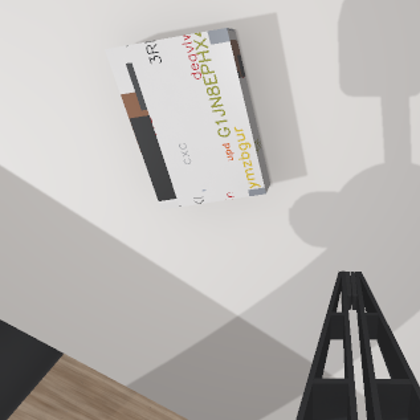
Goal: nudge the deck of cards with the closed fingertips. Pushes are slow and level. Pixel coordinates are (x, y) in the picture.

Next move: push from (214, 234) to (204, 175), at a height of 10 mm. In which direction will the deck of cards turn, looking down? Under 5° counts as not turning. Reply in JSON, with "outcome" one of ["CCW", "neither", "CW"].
{"outcome": "neither"}
